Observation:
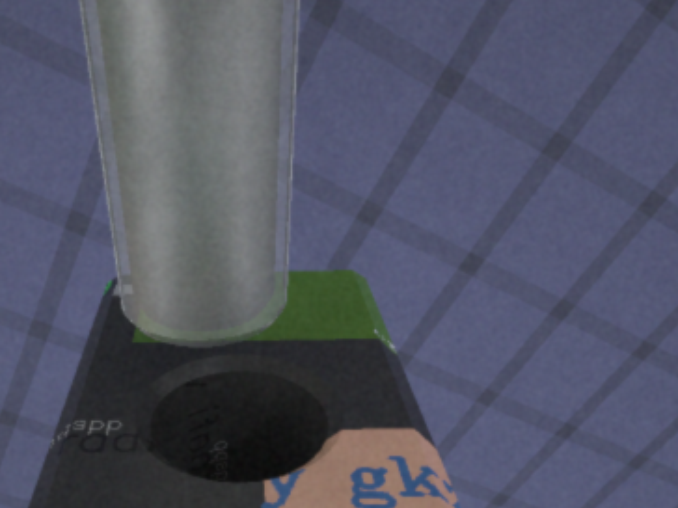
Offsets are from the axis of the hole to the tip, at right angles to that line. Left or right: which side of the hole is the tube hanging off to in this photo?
left

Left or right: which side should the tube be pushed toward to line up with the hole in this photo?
right

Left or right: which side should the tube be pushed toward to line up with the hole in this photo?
right

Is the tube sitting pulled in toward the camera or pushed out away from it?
Pushed out away from the camera, 7 mm.

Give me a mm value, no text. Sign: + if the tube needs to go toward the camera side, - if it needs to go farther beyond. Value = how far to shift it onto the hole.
7

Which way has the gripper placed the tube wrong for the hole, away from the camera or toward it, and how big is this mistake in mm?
Away from the camera, 7 mm.
